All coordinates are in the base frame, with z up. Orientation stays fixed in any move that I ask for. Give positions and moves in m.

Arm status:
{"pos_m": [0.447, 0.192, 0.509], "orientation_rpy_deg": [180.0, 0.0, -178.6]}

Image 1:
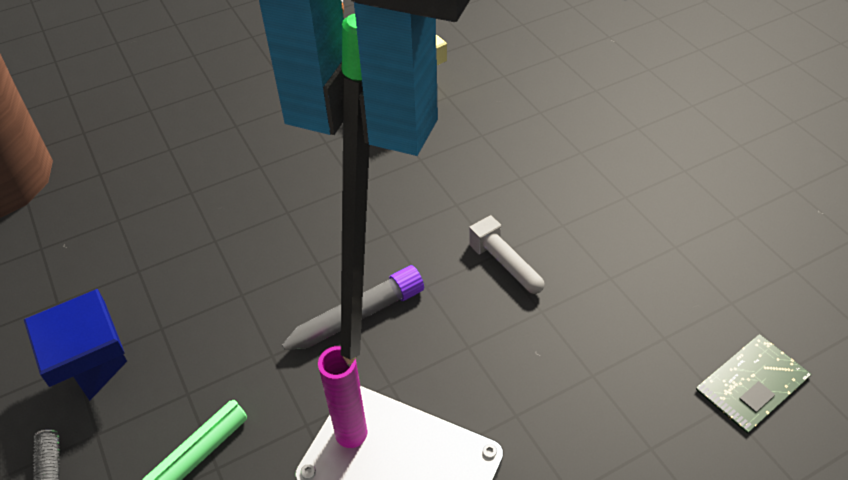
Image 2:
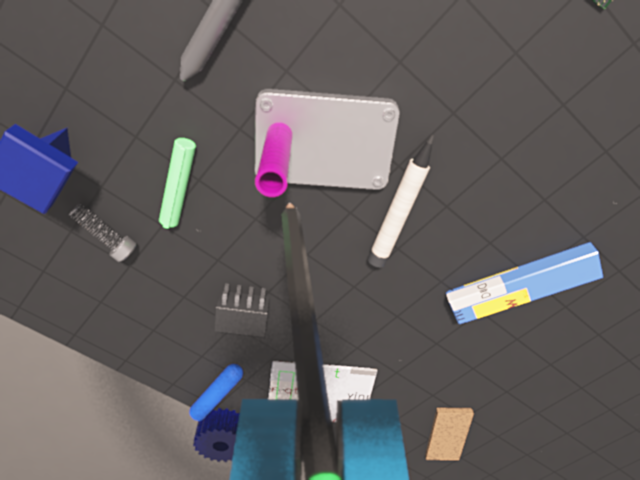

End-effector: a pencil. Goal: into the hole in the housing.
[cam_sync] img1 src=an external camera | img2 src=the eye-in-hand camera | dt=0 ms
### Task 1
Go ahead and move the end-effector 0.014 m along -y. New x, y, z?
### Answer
[0.447, 0.178, 0.509]

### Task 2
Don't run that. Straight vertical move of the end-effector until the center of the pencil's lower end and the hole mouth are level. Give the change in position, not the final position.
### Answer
[0.000, 0.000, -0.010]
